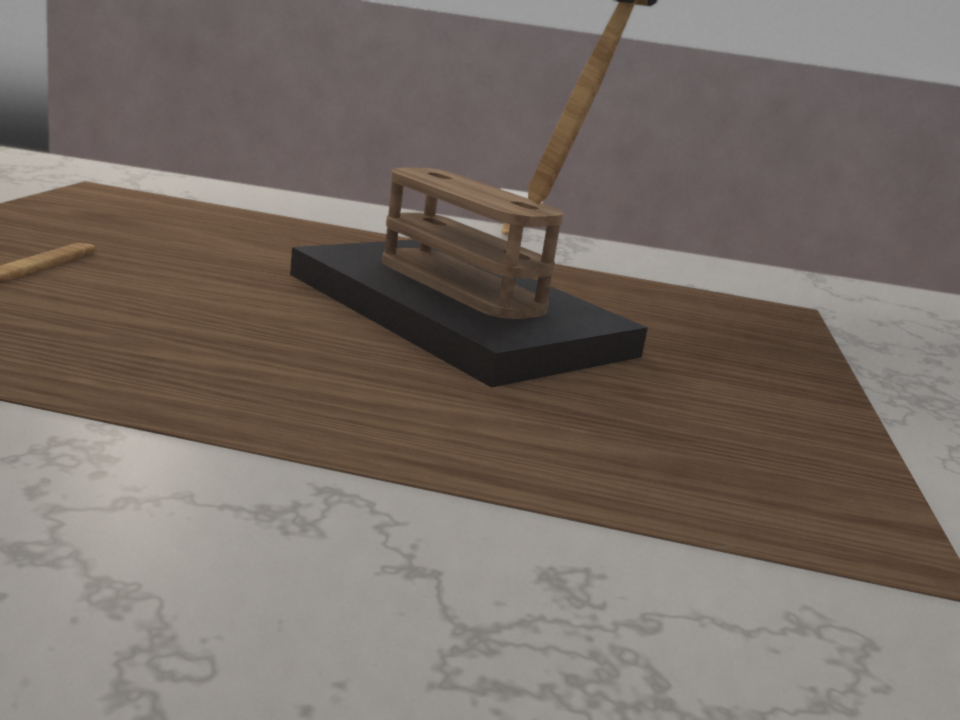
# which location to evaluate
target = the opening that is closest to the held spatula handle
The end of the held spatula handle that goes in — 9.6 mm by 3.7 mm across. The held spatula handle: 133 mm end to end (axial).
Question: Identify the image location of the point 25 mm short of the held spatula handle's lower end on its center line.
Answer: [562, 138]
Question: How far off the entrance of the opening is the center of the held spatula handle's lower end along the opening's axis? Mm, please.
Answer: 2 mm
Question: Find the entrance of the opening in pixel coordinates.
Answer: [524, 205]
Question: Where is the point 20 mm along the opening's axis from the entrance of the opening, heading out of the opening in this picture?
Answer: [532, 151]
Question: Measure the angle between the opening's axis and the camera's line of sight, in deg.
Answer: 79.3
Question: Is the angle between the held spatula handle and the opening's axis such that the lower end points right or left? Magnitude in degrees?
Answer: 16.4° left
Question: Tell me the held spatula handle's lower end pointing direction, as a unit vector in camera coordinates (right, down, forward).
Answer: [-0.41, 0.85, 0.33]
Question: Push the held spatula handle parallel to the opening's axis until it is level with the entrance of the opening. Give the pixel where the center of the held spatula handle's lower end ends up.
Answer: [532, 206]
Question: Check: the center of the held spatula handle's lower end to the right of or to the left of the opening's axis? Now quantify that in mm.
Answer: 3 mm right
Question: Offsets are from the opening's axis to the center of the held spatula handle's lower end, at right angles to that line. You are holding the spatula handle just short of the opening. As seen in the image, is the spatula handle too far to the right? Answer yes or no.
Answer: Yes
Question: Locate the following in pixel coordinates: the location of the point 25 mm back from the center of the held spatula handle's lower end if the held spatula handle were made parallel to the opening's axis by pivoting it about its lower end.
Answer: [544, 133]
